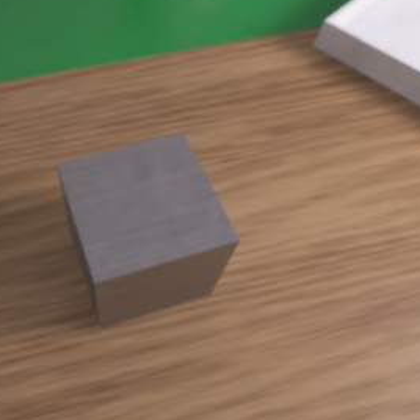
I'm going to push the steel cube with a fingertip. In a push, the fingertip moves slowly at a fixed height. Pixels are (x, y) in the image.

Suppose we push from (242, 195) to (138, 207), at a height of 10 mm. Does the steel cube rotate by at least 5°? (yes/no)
yes
